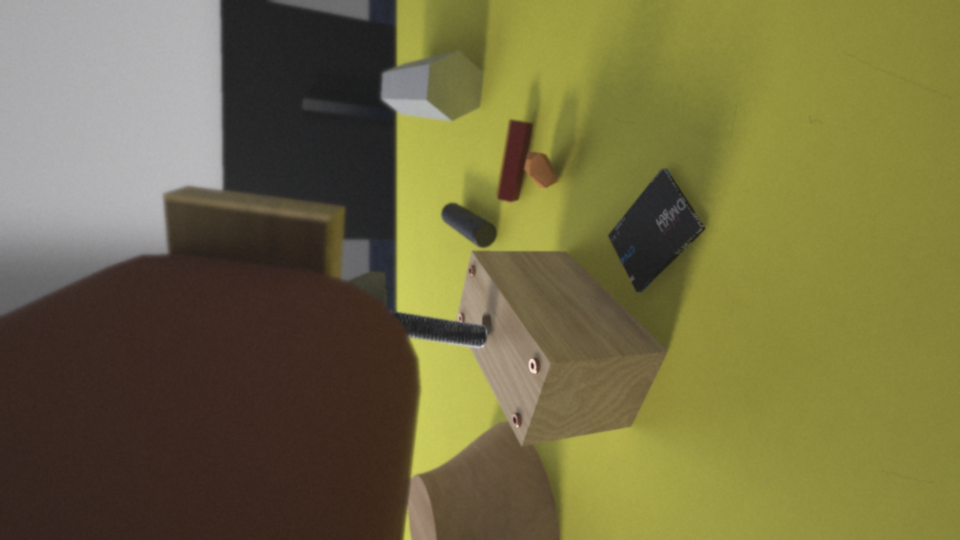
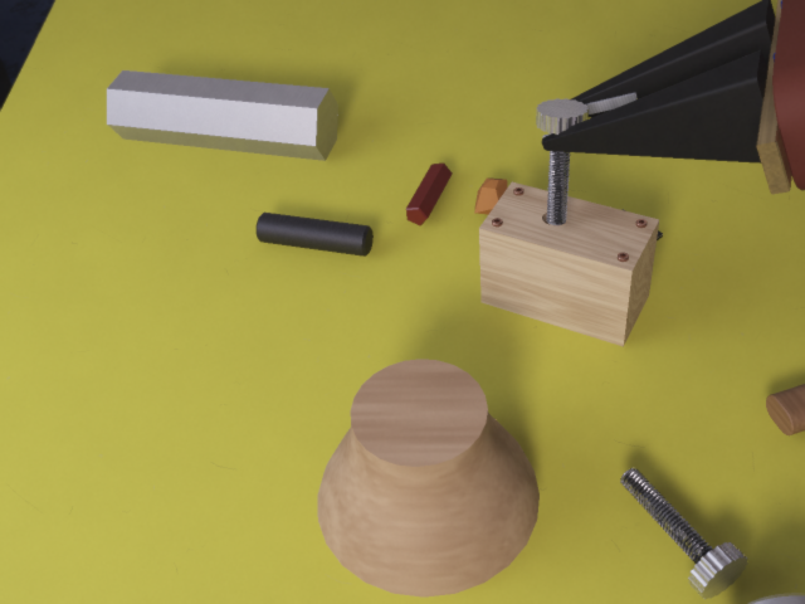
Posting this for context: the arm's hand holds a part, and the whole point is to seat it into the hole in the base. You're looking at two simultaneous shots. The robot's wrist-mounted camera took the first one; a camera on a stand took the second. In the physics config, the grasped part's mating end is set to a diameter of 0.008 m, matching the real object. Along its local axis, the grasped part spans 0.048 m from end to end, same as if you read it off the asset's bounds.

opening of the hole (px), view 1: (486, 323)
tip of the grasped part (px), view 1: (482, 336)
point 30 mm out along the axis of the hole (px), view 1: (402, 328)
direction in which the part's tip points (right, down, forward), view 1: [0.88, 0.19, 0.44]
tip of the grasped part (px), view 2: (556, 221)
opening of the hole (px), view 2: (552, 218)
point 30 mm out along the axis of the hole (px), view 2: (554, 157)
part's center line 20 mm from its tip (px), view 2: (558, 175)
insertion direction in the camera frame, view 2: [0.08, 0.71, 0.70]
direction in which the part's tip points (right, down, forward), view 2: [0.04, 0.84, 0.54]
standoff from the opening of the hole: 1.9 mm
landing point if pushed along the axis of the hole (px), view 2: (556, 225)
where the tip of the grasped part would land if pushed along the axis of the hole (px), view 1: (487, 336)

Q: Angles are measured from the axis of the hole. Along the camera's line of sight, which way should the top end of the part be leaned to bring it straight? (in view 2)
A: Toward the camera

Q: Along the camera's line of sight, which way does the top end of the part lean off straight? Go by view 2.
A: Away from the camera

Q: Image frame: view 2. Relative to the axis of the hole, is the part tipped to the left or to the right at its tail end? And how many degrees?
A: right, 1°

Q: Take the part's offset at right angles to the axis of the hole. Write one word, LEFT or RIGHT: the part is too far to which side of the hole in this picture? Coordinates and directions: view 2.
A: RIGHT

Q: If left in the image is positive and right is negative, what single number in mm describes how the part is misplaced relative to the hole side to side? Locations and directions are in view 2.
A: -1.6 mm

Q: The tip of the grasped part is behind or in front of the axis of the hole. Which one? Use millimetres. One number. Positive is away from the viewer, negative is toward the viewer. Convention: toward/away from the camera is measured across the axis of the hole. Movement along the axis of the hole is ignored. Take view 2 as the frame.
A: -4.3

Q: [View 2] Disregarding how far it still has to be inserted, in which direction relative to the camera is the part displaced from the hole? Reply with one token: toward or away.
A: toward
